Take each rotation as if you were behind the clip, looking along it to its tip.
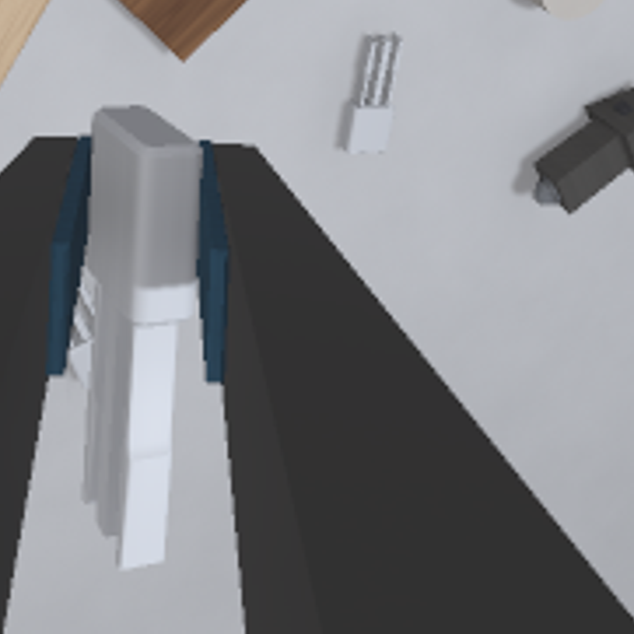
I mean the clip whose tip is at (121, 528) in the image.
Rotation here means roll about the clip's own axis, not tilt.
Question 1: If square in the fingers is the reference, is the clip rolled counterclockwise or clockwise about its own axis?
Counterclockwise
